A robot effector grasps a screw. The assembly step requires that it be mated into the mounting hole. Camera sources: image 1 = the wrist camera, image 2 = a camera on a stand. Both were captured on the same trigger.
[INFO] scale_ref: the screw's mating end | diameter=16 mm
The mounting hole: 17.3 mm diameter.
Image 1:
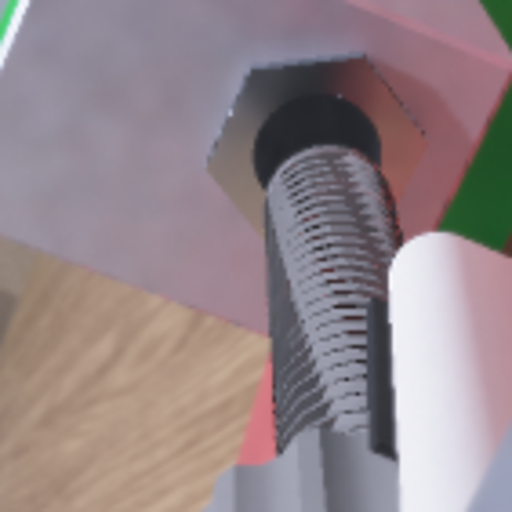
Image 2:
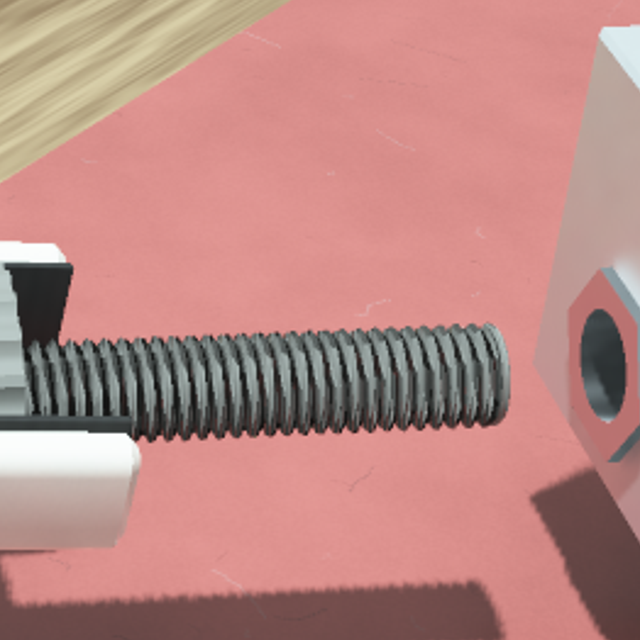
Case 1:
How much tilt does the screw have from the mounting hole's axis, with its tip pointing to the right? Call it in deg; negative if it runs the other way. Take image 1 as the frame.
1.0

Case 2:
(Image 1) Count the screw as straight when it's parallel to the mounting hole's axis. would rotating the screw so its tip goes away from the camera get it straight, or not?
yes
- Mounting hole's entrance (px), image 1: [317, 155]
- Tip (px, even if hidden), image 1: [328, 202]
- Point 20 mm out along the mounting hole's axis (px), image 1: [327, 214]
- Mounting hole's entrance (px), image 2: [602, 365]
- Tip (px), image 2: [495, 374]
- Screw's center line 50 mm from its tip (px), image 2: [172, 388]
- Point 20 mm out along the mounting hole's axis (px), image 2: [481, 372]
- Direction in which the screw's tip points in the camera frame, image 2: [0.97, -0.01, 0.24]
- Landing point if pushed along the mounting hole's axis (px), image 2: [604, 367]
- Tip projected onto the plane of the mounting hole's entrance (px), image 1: [319, 150]
